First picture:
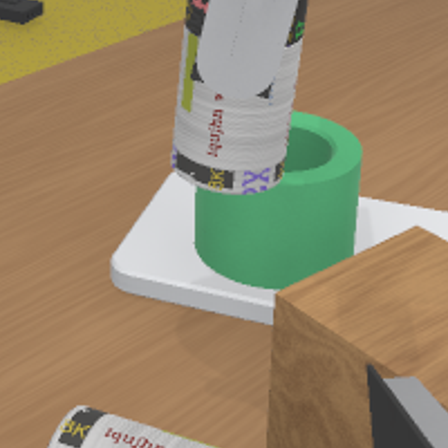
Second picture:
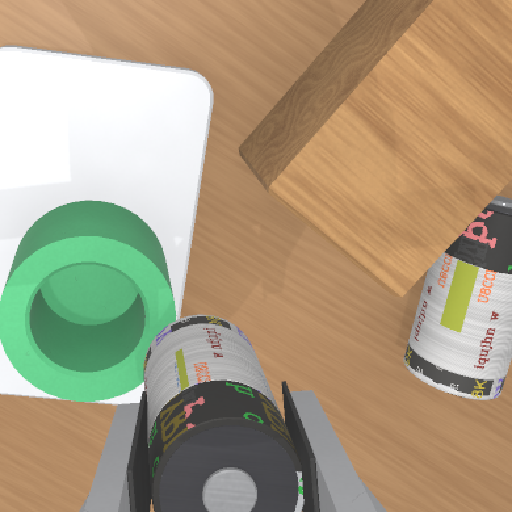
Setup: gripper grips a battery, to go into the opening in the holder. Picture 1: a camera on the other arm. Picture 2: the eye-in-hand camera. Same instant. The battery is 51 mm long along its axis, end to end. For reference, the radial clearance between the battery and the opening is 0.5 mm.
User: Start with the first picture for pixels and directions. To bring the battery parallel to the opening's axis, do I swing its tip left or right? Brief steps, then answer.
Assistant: Tip at (226, 167)
10 mm back along its center line: (231, 129)
If it were straight, that would be at (227, 128)
The difference has a component of 3.4 px right
At about 4.41 px/mm, that's 3.4 / 4.41 = 0.8 mm
Its rear end leans asin(0.8 / 10) = 5° that way, so its tip points left
Answer: right
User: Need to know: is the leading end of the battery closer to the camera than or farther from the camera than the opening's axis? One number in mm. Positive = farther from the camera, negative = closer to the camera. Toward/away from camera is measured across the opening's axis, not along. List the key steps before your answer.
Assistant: The first picture: tip at (226, 167), opening at (278, 144)
The second picture: tip at (200, 368), opening at (87, 320)
Let g be the gap along the axis, d the offset away from the first picture's camera, and s the offset to the right in the first picture
s ≈ -12.2 mm
In the first picture it looks -6.1 mm out along the axis: 0.89 g + 0.45 d + 0.01 s = -6.1
In the second picture it looks 26.3 mm across the axis (right is positive): -0.99 d - 0.17 s = 26.3
Solving: g = 5.7 mm, d = -24.5 mm
Answer: -24.5
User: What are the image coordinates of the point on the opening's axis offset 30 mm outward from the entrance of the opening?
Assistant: (284, 34)
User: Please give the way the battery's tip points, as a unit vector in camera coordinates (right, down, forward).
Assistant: [-0.06, 0.92, 0.38]
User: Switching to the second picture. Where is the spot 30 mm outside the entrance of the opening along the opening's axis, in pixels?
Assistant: (83, 386)
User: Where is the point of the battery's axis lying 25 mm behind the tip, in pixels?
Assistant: (212, 420)
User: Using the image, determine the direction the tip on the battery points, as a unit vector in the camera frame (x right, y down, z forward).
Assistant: [-0.04, -0.14, 0.99]
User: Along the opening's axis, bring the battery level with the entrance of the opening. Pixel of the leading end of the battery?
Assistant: (197, 356)
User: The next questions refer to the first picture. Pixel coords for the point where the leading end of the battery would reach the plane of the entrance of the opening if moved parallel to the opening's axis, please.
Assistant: (225, 189)
